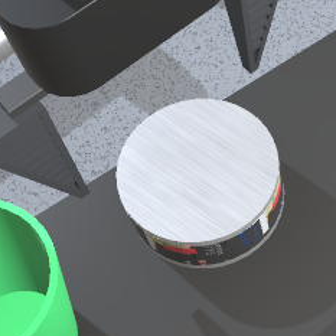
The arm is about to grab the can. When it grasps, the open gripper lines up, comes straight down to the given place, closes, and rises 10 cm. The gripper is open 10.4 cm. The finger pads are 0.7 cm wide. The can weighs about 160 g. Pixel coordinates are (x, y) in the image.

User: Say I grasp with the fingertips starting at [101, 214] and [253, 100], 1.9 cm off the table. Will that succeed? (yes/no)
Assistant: yes
